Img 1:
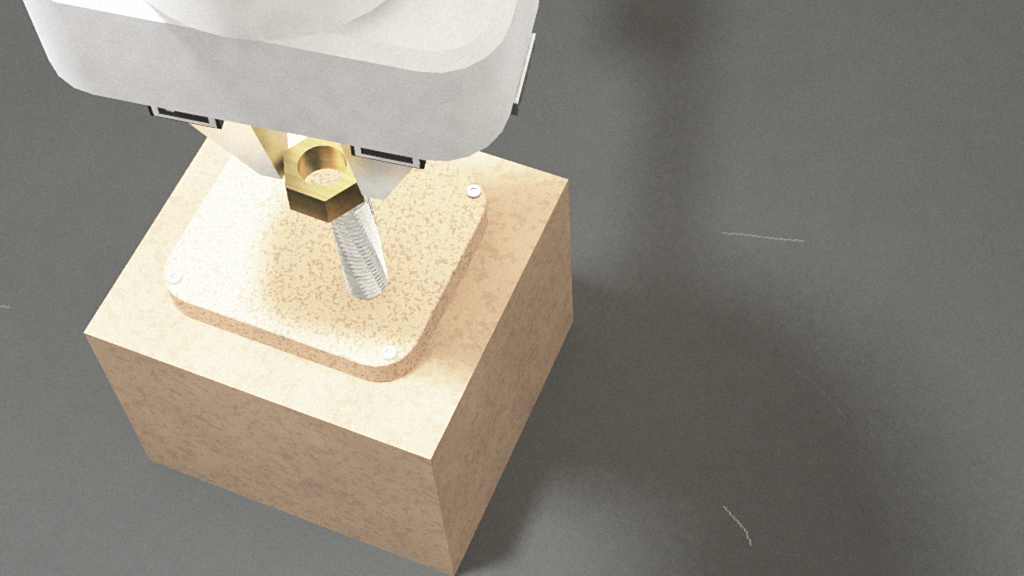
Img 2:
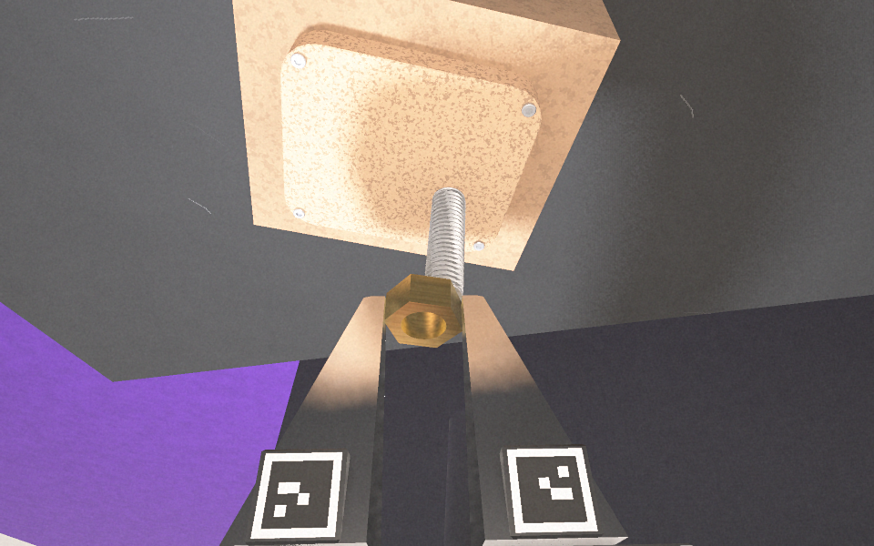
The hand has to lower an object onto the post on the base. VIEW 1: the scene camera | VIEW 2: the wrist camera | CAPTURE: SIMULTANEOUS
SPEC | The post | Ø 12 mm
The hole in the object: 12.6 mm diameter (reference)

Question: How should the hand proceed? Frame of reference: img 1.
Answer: Swing the object's tail end 2.2 degrees to the left, pivoting on its leading end. Shift the object 4.9 mm to the right and 2.2 mm nearer to the camera. Then guide it straight on.
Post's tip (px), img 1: (346, 192)
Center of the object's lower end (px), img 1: (326, 188)
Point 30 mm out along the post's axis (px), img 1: (330, 121)
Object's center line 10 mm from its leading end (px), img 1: (322, 165)
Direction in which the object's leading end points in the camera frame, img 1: [0.01, 0.52, 0.85]
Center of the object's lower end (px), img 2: (424, 297)
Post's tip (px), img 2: (443, 296)
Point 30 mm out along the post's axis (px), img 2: (437, 388)
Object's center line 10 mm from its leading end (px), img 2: (423, 325)
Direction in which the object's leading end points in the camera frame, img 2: [0.01, -0.73, 0.68]
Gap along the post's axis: 0.6 mm
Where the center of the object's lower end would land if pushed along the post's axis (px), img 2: (424, 296)
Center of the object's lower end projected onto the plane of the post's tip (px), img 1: (326, 189)
